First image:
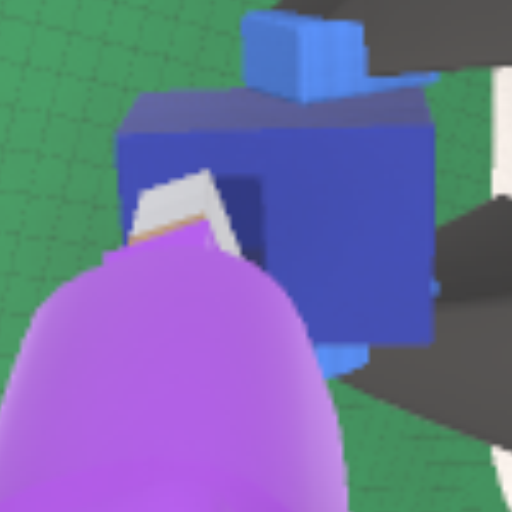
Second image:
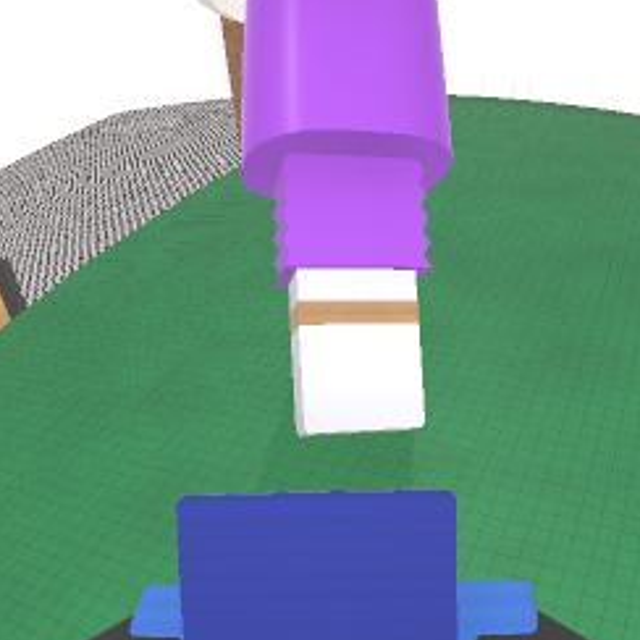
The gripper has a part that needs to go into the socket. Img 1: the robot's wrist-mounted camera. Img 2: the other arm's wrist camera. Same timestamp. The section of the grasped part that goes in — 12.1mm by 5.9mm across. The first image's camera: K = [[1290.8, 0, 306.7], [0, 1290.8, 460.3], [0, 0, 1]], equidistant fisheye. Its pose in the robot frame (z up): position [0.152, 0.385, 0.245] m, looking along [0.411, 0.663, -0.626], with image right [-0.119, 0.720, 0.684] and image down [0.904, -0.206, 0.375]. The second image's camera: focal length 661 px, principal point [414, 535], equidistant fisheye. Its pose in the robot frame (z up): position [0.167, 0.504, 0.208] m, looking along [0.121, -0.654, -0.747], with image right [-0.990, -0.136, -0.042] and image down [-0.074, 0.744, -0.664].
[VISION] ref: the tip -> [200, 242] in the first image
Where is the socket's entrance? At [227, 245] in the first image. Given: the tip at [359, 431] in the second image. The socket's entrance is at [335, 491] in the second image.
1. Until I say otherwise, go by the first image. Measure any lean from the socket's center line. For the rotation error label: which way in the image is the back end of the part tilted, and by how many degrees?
Right, 3°
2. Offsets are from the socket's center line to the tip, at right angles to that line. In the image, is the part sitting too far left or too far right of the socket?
Left
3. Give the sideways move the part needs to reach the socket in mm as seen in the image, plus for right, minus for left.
+2.3 mm
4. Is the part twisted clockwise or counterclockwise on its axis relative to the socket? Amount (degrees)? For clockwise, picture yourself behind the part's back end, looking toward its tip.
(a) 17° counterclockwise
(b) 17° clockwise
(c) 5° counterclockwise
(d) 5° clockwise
a
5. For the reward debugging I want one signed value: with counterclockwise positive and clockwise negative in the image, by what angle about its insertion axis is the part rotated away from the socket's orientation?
17°
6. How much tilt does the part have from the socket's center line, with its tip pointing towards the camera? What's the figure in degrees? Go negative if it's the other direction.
+2
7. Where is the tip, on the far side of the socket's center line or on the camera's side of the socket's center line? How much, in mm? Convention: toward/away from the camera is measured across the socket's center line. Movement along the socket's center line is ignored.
camera's side, 1.8 mm
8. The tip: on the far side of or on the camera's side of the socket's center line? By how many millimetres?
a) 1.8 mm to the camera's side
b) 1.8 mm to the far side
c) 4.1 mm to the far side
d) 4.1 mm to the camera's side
a
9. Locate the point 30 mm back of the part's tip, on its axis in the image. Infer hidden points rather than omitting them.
[181, 420]
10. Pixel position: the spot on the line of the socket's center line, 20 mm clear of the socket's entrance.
[207, 334]
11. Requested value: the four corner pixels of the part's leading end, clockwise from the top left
[144, 192], [208, 171], [255, 291], [193, 311]
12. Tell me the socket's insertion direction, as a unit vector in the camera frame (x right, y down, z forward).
[0.02, -0.48, 0.87]
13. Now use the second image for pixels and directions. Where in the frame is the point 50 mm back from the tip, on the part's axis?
[340, 19]
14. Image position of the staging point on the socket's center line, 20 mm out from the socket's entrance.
[334, 295]
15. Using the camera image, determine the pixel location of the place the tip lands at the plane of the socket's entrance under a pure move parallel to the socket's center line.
[360, 490]
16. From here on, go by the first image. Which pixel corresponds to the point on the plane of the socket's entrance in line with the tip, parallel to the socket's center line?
[207, 220]
